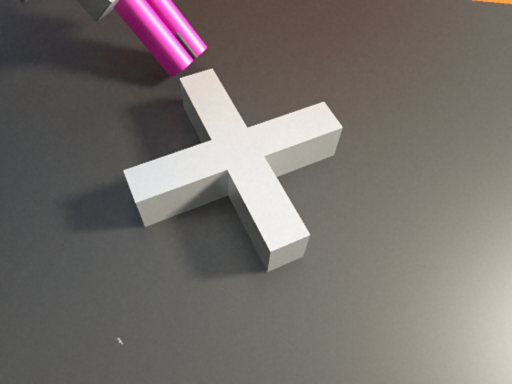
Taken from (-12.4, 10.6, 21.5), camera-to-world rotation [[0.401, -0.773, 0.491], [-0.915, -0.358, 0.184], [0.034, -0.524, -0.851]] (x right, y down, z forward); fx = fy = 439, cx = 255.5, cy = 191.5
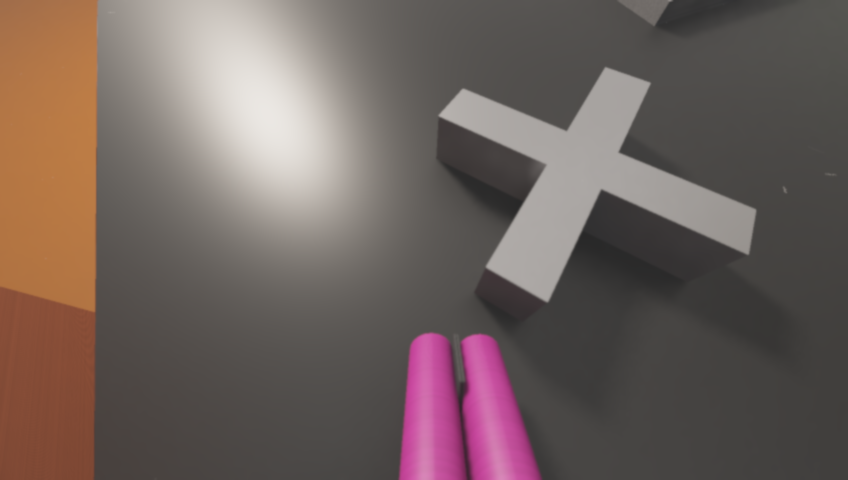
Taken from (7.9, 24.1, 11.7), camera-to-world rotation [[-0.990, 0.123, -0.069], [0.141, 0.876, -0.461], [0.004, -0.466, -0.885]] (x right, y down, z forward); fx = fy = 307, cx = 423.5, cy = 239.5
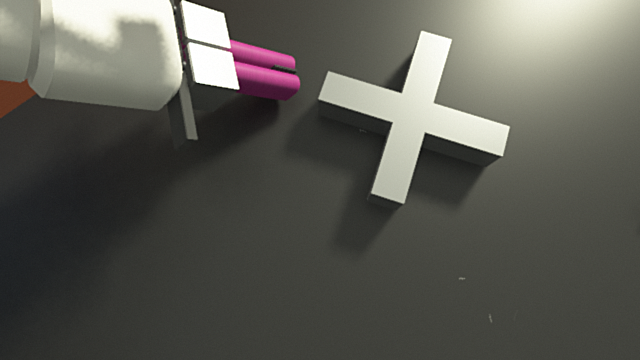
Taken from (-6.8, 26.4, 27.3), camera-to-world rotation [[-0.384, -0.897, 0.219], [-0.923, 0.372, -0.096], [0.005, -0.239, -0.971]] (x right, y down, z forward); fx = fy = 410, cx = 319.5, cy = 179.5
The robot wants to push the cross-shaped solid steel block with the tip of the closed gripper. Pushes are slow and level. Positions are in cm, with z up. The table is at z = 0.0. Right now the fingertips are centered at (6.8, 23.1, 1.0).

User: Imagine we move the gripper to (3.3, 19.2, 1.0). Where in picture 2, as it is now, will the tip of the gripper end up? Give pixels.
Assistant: (523, 242)

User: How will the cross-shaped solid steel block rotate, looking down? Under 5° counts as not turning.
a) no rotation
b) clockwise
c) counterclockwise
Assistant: a

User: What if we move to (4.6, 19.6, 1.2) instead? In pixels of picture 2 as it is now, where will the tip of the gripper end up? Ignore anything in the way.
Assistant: (494, 252)
